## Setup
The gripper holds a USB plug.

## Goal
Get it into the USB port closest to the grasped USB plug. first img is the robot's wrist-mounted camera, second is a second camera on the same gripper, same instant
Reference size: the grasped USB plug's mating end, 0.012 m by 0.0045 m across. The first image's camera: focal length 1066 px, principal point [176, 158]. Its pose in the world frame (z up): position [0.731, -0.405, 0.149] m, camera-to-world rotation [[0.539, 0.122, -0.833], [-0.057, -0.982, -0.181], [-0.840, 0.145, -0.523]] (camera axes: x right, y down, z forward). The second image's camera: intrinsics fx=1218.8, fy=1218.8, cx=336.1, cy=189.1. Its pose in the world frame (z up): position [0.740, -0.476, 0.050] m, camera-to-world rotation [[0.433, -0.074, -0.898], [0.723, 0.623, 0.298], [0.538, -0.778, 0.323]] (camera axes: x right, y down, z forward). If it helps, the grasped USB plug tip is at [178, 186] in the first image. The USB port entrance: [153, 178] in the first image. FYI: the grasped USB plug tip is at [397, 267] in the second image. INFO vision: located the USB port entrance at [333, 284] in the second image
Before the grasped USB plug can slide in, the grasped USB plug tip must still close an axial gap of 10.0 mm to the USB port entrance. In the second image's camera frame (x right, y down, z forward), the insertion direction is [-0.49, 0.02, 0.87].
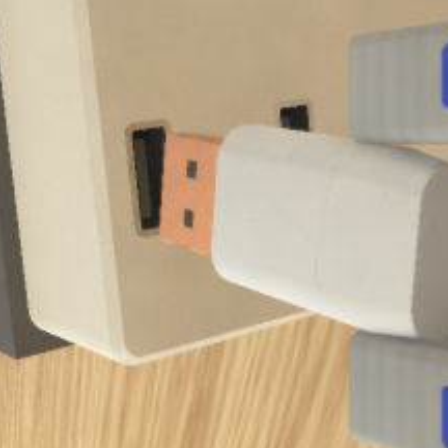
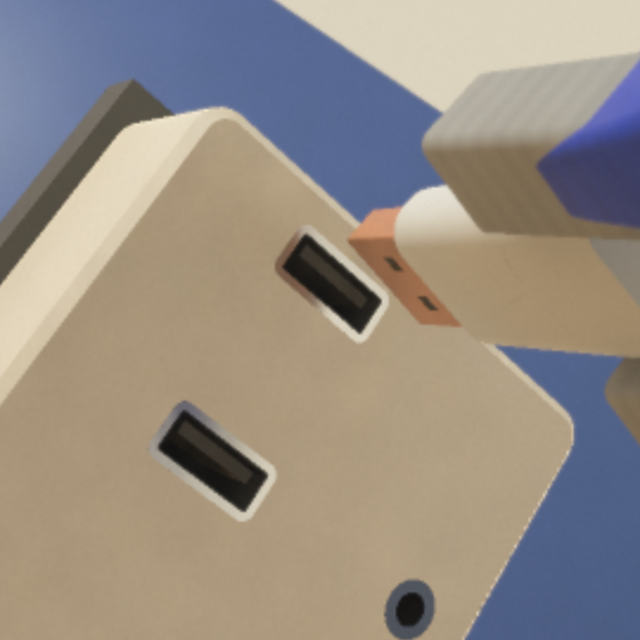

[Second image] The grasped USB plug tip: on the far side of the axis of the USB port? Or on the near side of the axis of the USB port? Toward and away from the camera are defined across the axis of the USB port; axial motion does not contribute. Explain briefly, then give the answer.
The second image: tip at [397, 267], USB port at [333, 284]
The first image: tip at [178, 186], USB port at [153, 178]
Let g be the gap along the axis, d the offset away from the second image's camera, and s the offset downward in the second image
s ≈ -2.2 mm
In the second image it looks 6.2 mm out along the axis: 0.49 g + 0.87 d + 0.02 s = 6.2
In the first image it looks 2.9 mm out along the axis: 0.52 g - 0.63 d + 0.58 s = 2.9
Solving: g = 9.9 mm, d = 1.6 mm
=> far side
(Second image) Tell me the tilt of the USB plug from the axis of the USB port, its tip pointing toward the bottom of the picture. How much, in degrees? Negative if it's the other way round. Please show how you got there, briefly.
Tip at [397, 267]
30 mm back along its center line: [578, 265]
If it were straight, that would be at [599, 279]
The difference has a component of 13.0 px toward the top of the picture
At about 12.74 px/mm, that's 13.0 / 12.74 = 1.0 mm
Its rear end leans asin(1.0 / 30) = 2° that way, so its tip points toward the bottom of the picture
=> +2
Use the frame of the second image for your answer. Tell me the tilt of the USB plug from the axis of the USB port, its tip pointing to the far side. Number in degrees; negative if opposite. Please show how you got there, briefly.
If it were straight, the USB plug would be seen about 32° from end-on
It's seen about 28° from end-on
Its rear end leans 32 - 28 = 4° to the near side, so its tip points to the far side
=> +4
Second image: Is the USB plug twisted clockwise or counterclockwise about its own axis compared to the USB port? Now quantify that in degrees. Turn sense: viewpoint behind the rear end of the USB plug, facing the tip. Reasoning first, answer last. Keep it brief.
Across its tip, its midline runs from [359, 224] to [433, 309]
Matched to the USB port, that would run from [354, 230] to [438, 303]
So it's rolled about 8° clockwise
=> clockwise, 8 degrees
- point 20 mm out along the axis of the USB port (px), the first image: [251, 189]
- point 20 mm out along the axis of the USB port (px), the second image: [438, 293]
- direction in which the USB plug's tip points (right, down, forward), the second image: [-0.43, 0.06, 0.90]
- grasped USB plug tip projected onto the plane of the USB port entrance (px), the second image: [347, 264]
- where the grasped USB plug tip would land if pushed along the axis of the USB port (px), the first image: [133, 180]
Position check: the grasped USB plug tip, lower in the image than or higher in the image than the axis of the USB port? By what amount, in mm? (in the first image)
lower, 0.6 mm
